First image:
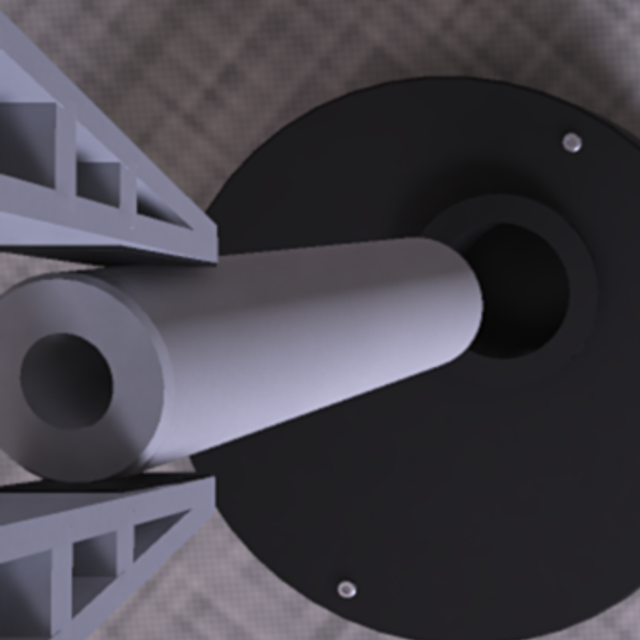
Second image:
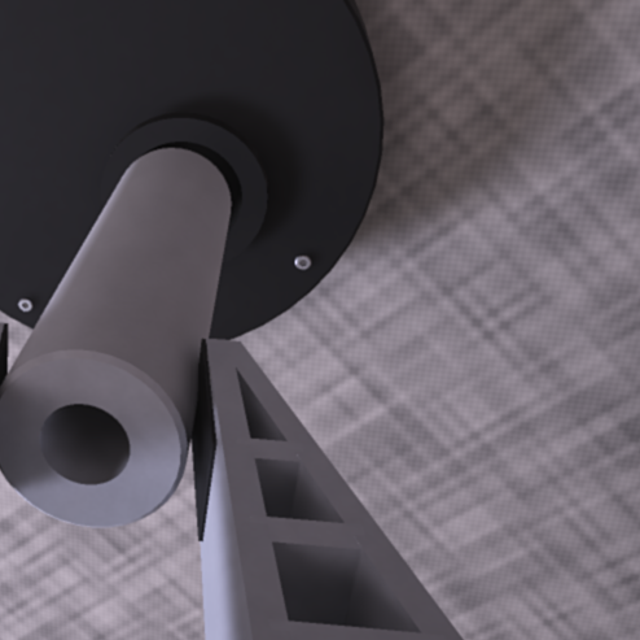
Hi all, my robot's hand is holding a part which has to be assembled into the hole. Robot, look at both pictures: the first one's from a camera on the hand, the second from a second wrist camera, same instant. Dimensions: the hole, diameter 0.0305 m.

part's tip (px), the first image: (418,303)
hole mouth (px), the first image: (501,291)
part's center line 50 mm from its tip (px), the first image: (289,332)
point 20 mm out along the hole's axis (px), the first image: (477,299)
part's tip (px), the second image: (173,203)
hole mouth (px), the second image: (182,197)
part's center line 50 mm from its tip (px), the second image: (141,289)
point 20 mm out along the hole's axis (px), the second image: (173,230)
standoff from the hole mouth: 27 mm
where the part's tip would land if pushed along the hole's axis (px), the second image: (185,161)
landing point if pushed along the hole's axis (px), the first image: (456,292)
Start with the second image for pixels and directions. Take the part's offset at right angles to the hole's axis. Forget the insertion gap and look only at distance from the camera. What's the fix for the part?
Move it away from the camera.
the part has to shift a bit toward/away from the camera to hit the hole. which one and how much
away, 10 mm
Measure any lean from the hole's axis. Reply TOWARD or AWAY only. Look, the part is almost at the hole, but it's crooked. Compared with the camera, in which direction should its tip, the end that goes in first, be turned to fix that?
TOWARD
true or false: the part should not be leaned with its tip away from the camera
true
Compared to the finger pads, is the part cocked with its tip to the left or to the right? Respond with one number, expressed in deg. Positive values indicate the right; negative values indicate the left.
8.5
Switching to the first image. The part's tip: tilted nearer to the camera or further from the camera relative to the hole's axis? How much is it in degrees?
nearer, 5.9°
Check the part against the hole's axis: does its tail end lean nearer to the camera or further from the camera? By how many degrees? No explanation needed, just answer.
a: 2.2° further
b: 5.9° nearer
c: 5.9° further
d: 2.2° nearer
c
